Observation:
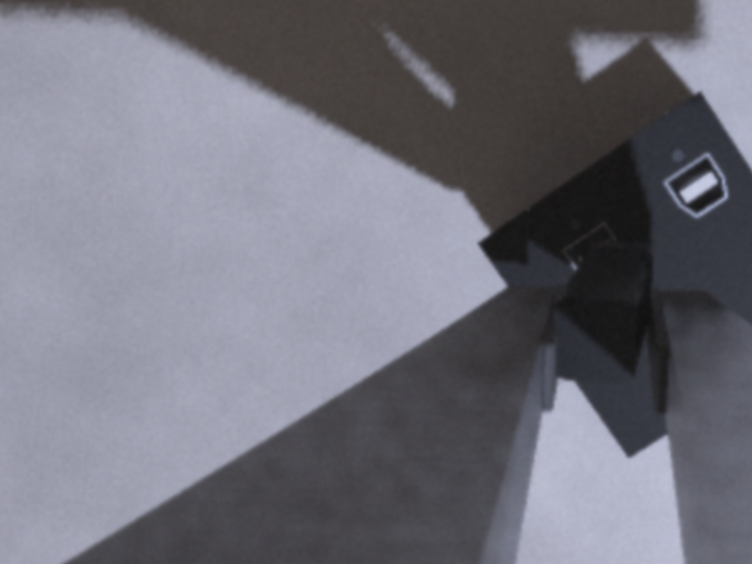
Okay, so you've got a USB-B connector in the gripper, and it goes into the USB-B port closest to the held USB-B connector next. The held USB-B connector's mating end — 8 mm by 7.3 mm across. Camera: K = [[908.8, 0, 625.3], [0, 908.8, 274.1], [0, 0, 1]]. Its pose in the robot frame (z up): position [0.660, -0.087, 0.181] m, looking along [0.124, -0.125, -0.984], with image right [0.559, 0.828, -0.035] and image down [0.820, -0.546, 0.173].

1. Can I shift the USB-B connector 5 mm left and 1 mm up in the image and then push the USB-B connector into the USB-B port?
Not yet. Tilt the USB-B connector's back end 4° right and 6° up in the image, pivoting on its tip. Twist it 36° counterclockwise, as seen from its back end. Then make that move, and push it straight in.
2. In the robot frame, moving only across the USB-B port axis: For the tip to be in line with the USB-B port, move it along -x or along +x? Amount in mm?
-x, 4 mm
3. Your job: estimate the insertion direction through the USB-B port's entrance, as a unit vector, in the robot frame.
[0.00, 0.00, -1.00]
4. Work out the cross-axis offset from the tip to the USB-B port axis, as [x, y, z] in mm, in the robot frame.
[-3.6, -4.0, 0.0]
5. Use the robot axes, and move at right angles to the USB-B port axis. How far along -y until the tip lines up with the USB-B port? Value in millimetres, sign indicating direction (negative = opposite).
4
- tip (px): [626, 262]
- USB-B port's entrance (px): [596, 255]
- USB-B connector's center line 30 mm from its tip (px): [604, 317]
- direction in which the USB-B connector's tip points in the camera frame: [0.10, -0.27, 0.96]
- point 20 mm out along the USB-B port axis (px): [587, 275]
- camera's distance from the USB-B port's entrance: 15.9 cm
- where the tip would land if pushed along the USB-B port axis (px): [627, 259]
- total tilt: 7°
